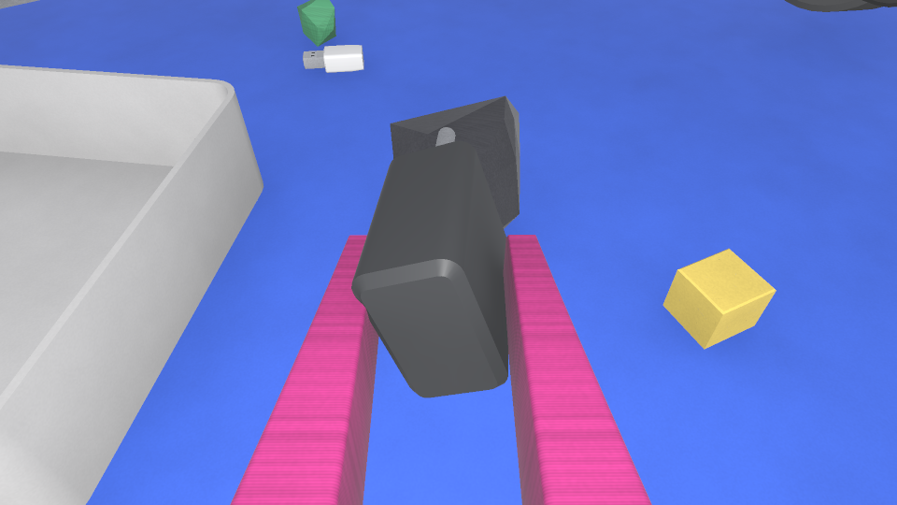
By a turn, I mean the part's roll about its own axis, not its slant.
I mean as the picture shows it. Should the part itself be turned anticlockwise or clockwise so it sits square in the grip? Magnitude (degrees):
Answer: Clockwise, 19°

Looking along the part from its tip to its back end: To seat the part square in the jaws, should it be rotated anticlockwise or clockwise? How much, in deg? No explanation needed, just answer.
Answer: Anticlockwise, 19°

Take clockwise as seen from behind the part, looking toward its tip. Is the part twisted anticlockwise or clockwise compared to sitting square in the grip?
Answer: Anticlockwise

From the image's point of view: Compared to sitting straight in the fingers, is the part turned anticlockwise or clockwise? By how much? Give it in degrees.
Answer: Anticlockwise, 19°
